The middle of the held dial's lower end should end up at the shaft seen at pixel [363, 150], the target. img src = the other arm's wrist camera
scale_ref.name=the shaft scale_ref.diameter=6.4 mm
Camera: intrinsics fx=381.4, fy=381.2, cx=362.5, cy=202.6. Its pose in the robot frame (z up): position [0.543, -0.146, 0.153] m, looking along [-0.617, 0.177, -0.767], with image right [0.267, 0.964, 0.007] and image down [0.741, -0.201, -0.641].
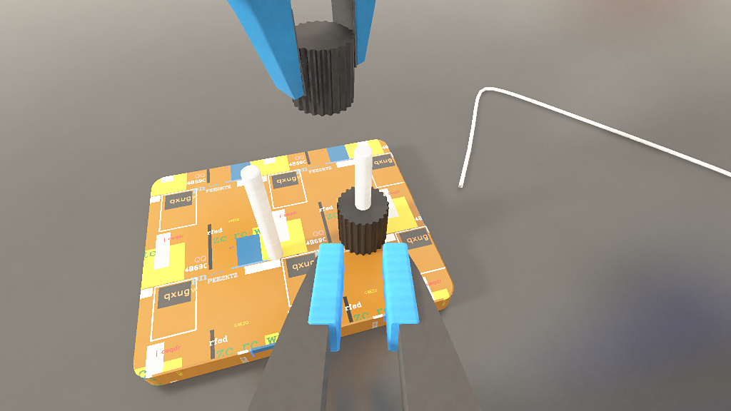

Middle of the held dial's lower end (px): (323, 98)
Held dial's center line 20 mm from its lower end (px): (320, 41)
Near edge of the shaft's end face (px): (364, 155)
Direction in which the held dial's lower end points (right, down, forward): [-0.03, 0.68, 0.73]
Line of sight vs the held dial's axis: 58 deg
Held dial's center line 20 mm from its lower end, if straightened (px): (318, 43)
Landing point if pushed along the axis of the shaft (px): (325, 125)

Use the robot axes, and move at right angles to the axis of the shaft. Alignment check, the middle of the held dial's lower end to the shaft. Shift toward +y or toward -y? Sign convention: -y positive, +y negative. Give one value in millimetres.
-9.9

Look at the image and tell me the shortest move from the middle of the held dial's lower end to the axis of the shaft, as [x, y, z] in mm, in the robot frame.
[16.9, 9.9, 0.0]

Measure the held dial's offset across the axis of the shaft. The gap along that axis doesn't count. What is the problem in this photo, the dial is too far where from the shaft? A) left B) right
A

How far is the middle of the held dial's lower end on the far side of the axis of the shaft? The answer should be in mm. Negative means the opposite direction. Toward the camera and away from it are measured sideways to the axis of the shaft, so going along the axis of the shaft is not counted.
14.4

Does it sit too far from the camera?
Yes.

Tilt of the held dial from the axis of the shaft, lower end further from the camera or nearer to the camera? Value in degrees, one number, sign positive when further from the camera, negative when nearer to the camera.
-3

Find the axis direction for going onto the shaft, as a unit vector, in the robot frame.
[0.00, 0.00, -1.00]

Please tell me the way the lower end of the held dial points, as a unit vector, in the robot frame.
[0.04, -0.03, -1.00]

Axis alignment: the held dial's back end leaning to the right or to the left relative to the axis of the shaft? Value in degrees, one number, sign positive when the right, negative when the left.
1
